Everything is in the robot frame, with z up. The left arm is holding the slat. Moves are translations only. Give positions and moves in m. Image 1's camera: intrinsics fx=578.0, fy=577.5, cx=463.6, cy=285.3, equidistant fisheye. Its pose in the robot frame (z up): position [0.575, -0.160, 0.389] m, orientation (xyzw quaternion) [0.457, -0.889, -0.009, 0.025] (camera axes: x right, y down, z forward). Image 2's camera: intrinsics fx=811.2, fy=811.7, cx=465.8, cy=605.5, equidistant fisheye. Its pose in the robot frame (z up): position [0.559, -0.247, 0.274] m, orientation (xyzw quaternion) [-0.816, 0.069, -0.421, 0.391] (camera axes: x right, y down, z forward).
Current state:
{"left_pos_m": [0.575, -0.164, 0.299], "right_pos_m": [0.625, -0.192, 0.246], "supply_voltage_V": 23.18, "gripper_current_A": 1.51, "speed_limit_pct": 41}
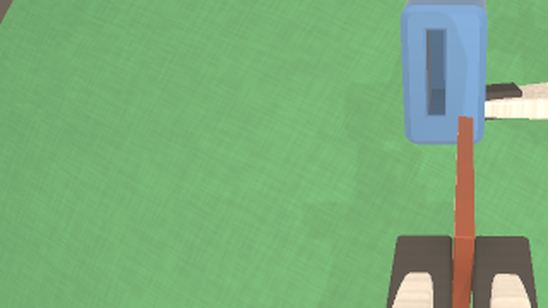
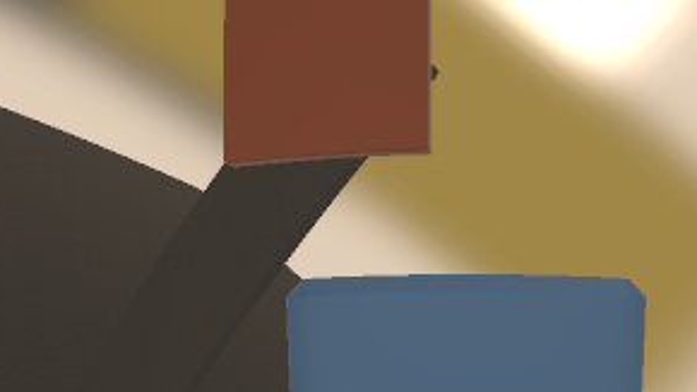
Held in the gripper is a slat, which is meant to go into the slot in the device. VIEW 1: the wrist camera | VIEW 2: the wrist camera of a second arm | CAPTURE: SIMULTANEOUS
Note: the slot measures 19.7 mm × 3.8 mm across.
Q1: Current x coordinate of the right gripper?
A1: 0.625

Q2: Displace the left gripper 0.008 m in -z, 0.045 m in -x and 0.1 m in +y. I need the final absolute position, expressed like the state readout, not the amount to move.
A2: [0.530, -0.064, 0.291]
